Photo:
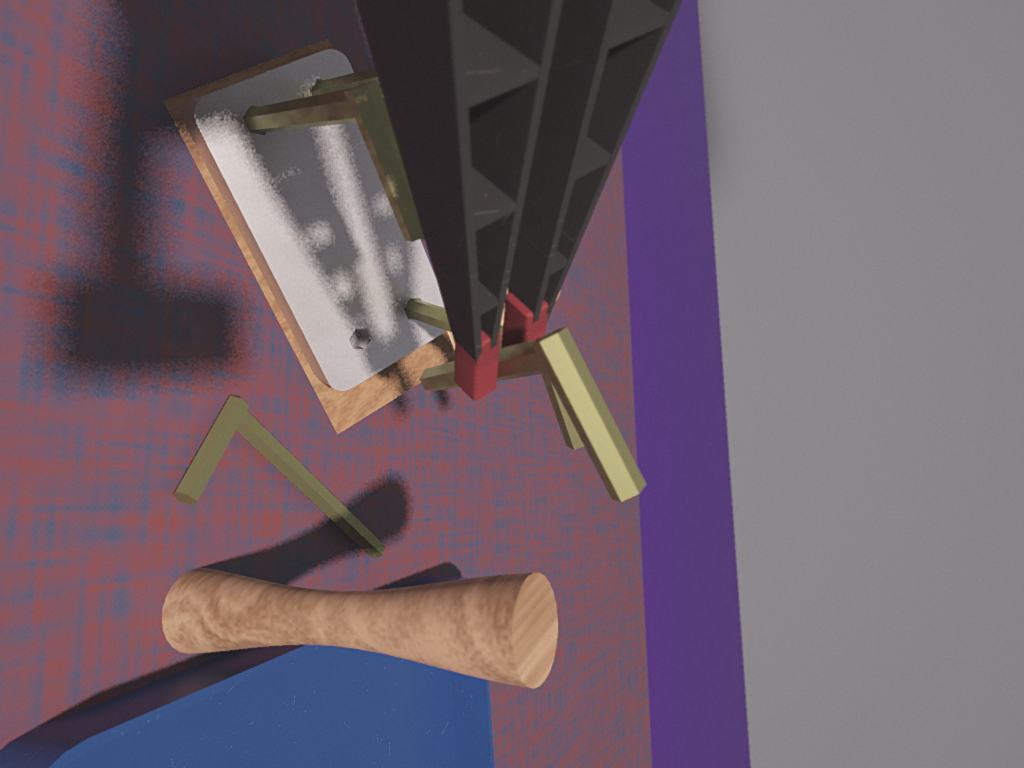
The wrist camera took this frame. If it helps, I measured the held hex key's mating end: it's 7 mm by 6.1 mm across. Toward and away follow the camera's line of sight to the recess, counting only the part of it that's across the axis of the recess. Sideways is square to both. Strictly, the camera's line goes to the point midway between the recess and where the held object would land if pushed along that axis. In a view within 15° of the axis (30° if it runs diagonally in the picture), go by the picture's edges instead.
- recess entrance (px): [361, 339]
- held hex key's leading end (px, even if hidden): [430, 379]
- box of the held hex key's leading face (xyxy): [421, 370, 440, 389]
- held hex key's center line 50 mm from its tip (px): [492, 366]
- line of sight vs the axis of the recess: 26 deg
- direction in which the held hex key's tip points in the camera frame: [-0.37, 0.05, 0.93]
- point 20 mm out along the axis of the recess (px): [387, 351]
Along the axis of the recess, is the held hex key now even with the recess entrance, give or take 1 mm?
no
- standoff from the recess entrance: 45.4 mm
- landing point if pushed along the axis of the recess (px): [365, 348]
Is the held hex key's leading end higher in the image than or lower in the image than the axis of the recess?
lower
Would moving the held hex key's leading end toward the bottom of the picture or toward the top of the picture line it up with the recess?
up
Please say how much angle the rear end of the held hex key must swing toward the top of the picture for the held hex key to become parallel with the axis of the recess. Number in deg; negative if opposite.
-10
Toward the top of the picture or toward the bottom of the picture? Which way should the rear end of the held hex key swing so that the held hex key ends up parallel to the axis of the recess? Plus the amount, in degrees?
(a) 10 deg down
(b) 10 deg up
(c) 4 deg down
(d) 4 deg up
a
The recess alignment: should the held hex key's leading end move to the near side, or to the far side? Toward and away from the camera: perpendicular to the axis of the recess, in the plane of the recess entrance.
near side
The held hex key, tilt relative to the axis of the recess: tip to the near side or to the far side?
far side
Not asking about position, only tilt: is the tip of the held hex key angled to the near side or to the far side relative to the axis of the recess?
far side
